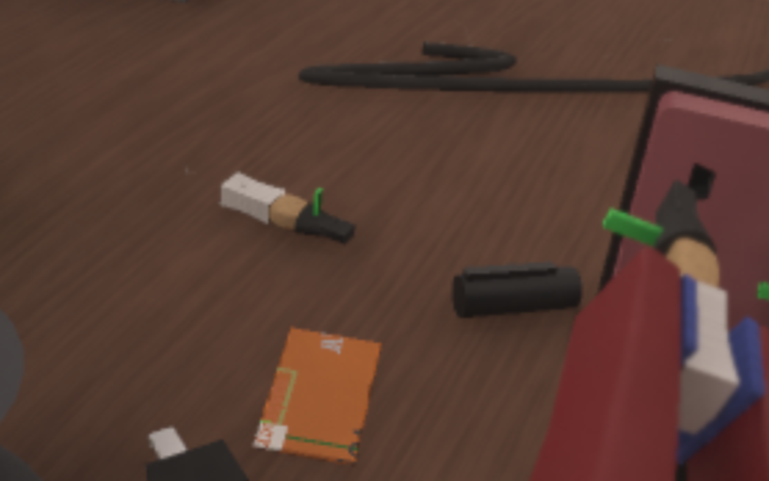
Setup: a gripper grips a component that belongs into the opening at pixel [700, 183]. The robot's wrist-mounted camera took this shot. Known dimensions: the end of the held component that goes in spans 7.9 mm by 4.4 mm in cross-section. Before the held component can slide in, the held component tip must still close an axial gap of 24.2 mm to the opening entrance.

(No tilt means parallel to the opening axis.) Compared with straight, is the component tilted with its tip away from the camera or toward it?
It's tilted with its tip toward the camera.
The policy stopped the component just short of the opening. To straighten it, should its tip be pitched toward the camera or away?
Its tip should be pitched away from the camera.
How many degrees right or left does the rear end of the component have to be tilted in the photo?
3° left.
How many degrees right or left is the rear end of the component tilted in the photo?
3° right.
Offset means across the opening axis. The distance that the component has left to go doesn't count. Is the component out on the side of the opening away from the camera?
No
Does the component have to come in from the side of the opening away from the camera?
No
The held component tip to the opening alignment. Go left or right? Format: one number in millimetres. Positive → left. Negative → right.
-4.2
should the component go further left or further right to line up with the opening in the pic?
further right
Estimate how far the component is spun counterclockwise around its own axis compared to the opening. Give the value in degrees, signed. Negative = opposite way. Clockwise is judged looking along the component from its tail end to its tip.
-13
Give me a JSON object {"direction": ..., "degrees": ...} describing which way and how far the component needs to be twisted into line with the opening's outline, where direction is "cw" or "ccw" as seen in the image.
{"direction": "ccw", "degrees": 13}
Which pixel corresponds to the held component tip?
(676, 200)
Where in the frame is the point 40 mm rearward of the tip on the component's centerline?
(690, 365)
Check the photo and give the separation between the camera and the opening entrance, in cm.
20.5 cm
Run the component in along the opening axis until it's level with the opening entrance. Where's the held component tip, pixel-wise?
(676, 133)
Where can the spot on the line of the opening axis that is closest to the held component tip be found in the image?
(703, 254)
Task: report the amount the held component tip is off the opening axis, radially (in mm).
11.3 mm
